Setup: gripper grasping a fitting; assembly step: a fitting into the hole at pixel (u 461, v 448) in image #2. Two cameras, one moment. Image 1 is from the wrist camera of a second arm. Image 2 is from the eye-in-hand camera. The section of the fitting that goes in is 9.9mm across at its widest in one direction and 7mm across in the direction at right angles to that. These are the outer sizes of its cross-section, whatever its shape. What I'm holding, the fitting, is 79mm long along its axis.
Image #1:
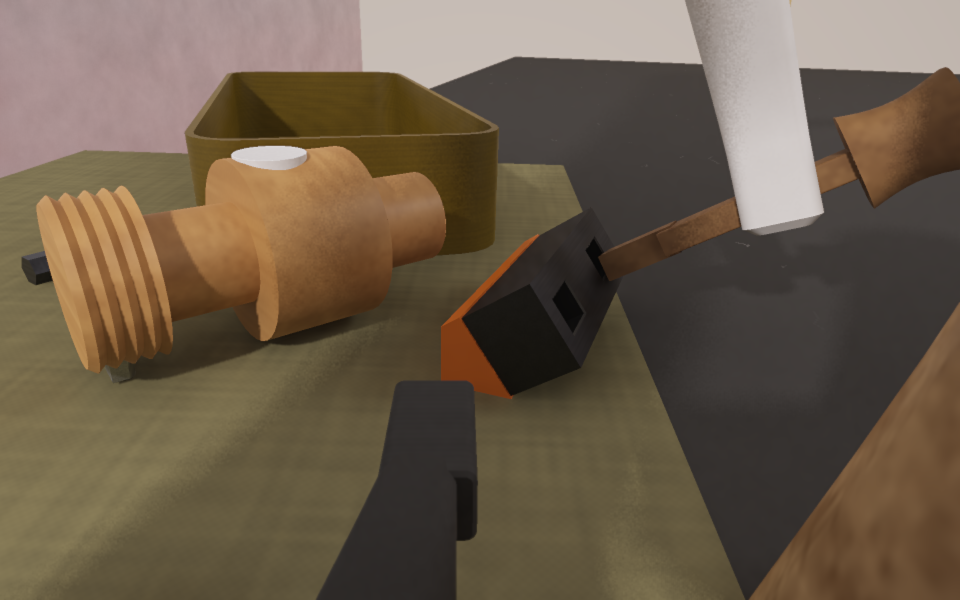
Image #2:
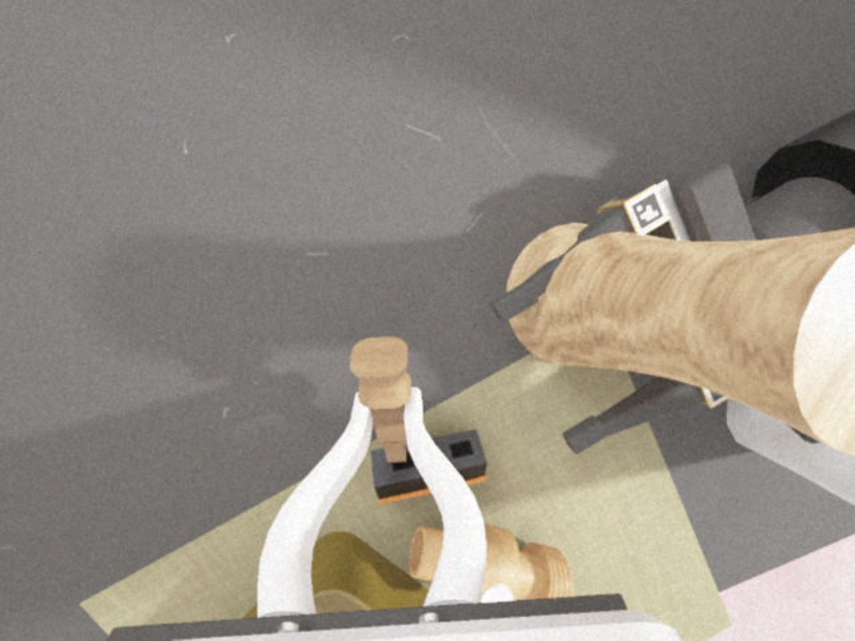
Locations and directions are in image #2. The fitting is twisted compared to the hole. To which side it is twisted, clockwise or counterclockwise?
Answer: Clockwise
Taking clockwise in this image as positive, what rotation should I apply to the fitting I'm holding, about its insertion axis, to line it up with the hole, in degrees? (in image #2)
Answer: -9°
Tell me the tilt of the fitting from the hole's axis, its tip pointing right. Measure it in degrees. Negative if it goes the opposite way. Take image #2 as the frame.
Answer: -1
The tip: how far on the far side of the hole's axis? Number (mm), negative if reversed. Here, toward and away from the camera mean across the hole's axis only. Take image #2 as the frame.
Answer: -0.7
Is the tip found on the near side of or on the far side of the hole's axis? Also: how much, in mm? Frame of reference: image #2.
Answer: 0.7 mm to the near side
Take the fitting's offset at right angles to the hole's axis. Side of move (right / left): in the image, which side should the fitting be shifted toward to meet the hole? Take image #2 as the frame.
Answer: Right
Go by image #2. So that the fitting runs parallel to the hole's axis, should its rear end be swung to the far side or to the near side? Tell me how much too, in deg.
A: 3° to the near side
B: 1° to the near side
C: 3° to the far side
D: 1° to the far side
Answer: A
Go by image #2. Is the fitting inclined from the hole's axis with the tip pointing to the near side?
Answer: Yes
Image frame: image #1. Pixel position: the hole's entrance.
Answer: (570, 306)
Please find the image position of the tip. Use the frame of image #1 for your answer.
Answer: (608, 265)
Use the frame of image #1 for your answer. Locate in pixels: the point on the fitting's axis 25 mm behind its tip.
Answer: (700, 226)
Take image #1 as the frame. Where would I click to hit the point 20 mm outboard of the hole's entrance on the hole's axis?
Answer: (654, 267)
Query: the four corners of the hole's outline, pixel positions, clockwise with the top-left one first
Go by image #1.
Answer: (566, 280), (585, 312), (573, 333), (553, 300)
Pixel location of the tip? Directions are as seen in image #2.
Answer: (397, 455)
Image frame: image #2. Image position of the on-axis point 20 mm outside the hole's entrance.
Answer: (462, 430)
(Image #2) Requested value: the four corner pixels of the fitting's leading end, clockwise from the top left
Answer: (388, 450), (405, 449), (405, 461), (388, 462)
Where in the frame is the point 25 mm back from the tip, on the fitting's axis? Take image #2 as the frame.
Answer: (392, 430)
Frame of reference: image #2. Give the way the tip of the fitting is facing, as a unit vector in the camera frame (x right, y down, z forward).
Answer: [0.03, 0.73, 0.68]
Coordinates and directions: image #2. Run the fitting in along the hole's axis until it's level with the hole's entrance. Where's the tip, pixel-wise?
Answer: (397, 456)
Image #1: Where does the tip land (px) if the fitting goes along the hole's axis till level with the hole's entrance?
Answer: (607, 265)
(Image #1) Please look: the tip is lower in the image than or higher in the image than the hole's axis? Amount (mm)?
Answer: 4.9 mm higher
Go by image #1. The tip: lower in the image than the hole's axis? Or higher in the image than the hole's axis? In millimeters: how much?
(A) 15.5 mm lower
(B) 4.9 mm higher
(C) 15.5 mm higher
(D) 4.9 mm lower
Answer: B
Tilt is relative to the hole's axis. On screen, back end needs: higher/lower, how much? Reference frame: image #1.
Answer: Higher, 3°
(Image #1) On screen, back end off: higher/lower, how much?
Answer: Lower, 3°
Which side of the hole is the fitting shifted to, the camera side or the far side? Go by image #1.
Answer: The far side, 34.6 mm.
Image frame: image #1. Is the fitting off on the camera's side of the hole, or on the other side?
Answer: the other side
